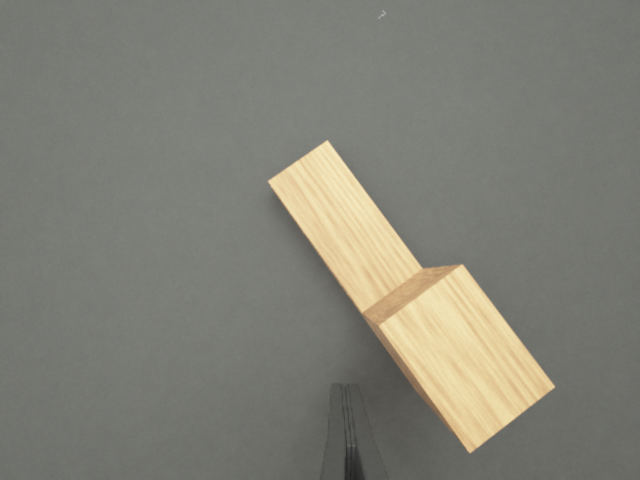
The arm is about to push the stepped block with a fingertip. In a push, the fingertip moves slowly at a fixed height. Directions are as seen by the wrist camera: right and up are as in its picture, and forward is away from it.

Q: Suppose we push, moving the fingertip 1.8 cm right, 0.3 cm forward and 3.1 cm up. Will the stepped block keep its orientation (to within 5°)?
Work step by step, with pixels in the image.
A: The push goes from (344, 401) to (388, 321).
In the image, it goes mostly up.
The center of mass is at (404, 302).
The push's line passes through the center of mass.
Pushing up, through the center of mass, slides it with almost no turn.
Answer: Yes.

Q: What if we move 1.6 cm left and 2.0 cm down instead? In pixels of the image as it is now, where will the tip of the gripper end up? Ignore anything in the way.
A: (304, 451)

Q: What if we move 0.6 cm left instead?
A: (327, 401)
